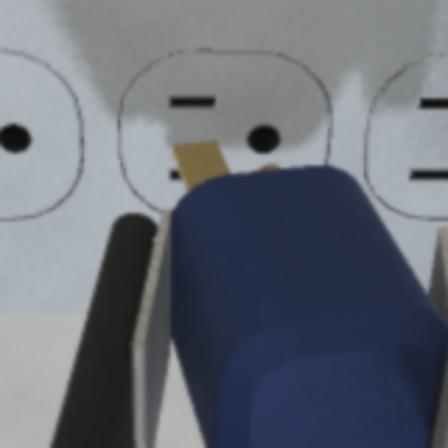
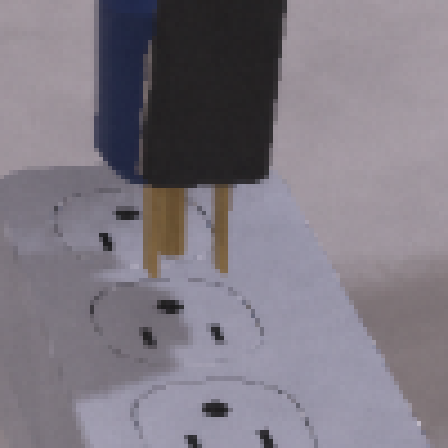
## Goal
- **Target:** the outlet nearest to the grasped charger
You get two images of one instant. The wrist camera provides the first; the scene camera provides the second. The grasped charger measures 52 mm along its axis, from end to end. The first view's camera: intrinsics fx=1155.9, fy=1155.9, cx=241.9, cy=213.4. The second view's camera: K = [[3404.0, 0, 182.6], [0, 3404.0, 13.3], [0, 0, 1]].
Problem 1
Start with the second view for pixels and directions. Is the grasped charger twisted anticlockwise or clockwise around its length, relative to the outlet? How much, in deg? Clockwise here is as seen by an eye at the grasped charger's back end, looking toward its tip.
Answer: 0°
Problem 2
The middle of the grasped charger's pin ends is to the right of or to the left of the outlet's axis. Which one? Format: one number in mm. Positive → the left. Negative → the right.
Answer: +0.1
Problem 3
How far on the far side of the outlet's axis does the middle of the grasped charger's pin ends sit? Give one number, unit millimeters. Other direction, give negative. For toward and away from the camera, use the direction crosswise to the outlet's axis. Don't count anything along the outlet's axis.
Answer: -0.2
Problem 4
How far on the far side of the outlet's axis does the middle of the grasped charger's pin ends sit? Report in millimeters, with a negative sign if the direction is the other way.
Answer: -0.2
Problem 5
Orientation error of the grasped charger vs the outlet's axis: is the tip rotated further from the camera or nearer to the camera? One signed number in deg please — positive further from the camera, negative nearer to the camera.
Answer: -11
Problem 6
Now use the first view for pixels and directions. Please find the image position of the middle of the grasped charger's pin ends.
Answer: (227, 180)
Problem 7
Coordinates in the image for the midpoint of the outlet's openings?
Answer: (225, 139)
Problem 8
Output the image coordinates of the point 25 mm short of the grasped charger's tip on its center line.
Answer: (274, 285)
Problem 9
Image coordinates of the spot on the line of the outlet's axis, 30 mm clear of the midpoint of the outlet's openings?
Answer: (235, 255)
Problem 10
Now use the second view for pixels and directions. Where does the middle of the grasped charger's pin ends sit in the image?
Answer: (179, 263)
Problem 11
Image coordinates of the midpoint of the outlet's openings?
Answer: (176, 321)
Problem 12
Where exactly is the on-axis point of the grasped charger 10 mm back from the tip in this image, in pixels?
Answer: (180, 210)
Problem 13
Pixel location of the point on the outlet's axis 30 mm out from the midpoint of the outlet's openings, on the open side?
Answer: (185, 173)
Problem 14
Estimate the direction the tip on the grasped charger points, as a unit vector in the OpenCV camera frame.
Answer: [-0.02, 0.98, 0.22]
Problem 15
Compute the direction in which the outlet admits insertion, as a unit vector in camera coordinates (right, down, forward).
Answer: [-0.05, 0.92, 0.40]
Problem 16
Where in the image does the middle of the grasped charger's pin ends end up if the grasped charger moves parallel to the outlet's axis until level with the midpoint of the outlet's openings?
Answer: (175, 322)
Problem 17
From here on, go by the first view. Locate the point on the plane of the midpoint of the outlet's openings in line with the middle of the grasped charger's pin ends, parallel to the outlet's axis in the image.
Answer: (224, 138)
